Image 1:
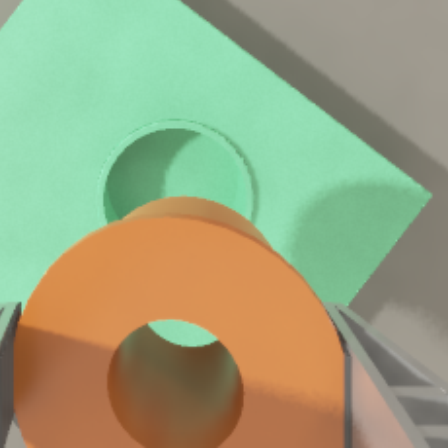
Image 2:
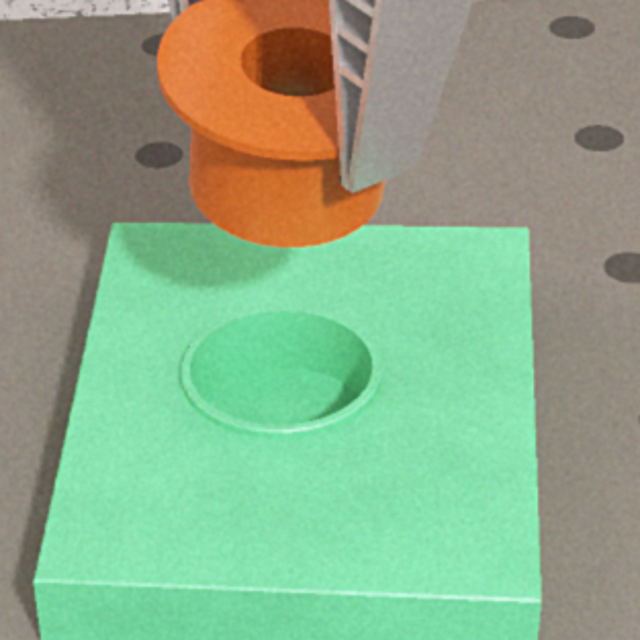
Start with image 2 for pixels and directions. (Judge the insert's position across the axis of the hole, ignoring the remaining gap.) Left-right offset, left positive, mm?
-1.6 mm
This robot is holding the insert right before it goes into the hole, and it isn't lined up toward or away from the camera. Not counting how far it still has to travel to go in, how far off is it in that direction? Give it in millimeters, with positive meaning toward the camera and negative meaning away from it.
-1.3 mm
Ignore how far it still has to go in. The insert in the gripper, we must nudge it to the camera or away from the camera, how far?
To the camera, 1.3 mm.
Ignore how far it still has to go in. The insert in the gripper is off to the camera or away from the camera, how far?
Away from the camera, 1.3 mm.
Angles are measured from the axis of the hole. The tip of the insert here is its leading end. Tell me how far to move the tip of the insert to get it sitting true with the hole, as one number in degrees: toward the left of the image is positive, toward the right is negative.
-4°
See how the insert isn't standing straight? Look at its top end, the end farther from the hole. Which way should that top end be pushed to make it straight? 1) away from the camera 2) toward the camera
1
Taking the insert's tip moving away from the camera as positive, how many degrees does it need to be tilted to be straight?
-7°
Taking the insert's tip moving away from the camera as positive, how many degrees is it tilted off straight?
7°
